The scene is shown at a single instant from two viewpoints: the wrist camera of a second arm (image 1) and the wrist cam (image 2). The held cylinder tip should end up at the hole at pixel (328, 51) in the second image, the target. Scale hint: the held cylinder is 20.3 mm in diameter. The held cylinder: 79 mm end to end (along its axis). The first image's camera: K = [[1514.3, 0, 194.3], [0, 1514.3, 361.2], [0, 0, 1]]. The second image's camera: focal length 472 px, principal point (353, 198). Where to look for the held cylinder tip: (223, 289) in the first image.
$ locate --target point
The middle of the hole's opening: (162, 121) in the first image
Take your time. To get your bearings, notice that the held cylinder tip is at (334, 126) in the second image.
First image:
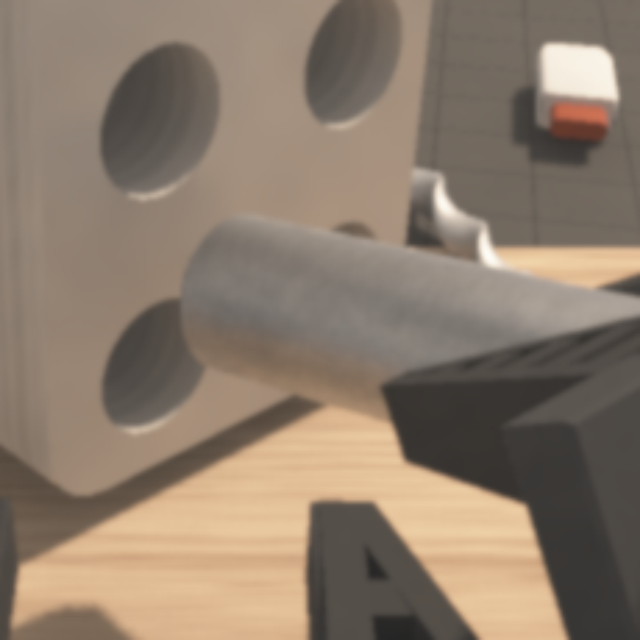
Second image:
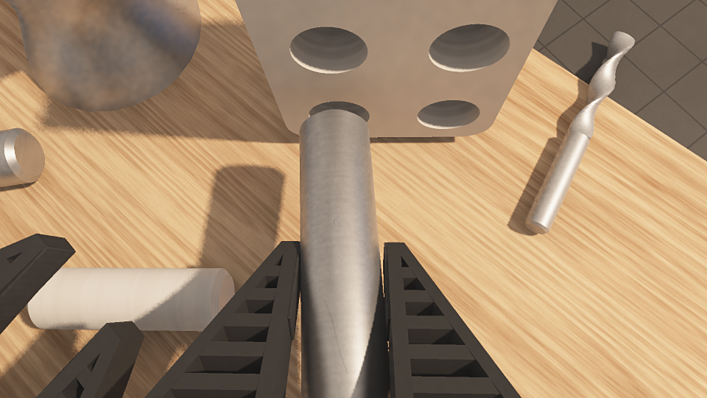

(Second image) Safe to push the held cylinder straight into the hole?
Not yet. Tilt the held cylinder's rear end 4 degrees left and 10 degrees away from the camera, pivoting on its leading end. Move the held cylinder 2.1 mm left and 19.0 mm toward the camera. Then push it straight in.
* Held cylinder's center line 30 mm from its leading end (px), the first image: (416, 340)
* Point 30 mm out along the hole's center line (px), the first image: (336, 201)
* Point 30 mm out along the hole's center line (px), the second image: (325, 158)
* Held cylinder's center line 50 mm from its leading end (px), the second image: (342, 293)
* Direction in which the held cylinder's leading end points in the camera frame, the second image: [-0.06, -0.89, 0.46]
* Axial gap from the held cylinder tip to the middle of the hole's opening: 12.2 mm
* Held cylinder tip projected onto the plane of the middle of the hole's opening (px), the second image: (335, 89)
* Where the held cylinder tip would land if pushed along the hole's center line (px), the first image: (160, 255)
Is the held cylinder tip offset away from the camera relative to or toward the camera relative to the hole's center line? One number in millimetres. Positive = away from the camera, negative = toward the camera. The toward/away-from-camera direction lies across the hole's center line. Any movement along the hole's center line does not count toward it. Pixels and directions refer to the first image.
11.0
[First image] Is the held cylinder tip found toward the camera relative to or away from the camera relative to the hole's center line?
Away
